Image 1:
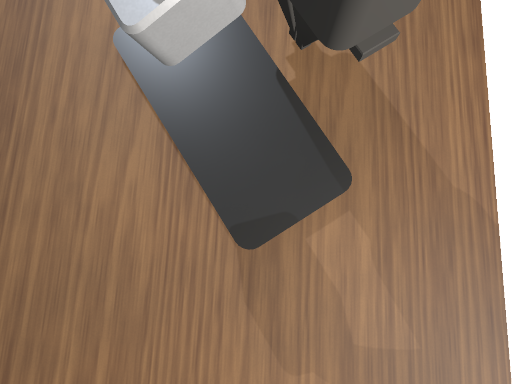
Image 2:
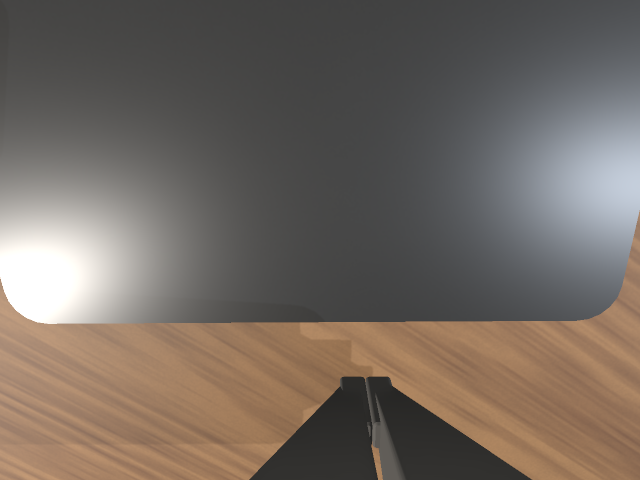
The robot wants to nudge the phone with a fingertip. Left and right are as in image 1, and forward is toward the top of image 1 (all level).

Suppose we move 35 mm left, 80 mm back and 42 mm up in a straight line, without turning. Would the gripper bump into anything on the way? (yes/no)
no
